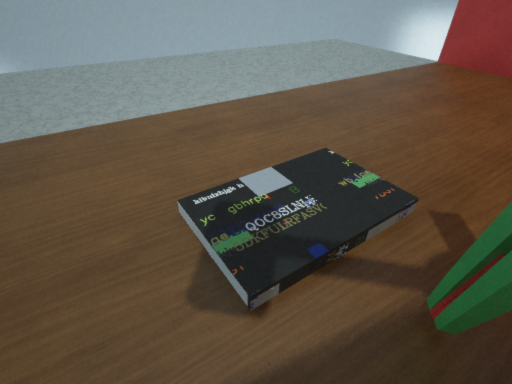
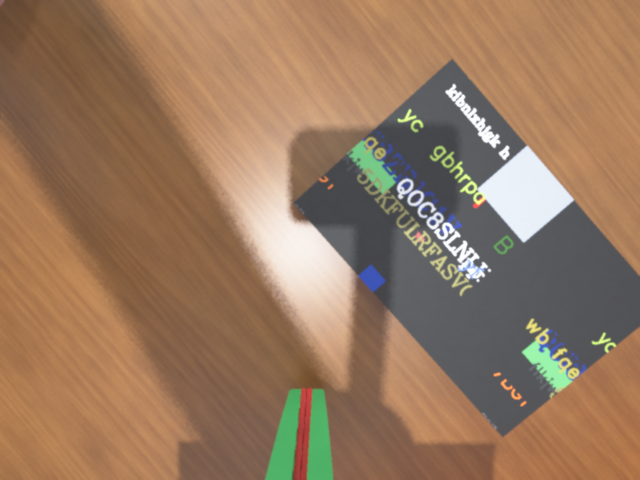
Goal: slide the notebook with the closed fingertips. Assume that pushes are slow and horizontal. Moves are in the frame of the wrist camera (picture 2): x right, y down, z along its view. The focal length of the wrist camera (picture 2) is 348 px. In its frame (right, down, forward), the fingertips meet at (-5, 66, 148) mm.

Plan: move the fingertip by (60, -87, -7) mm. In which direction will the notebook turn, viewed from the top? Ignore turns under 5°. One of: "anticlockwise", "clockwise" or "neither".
clockwise

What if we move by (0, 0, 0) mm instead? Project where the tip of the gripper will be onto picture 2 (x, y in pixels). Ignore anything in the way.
(307, 393)

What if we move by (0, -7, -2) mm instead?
(307, 379)
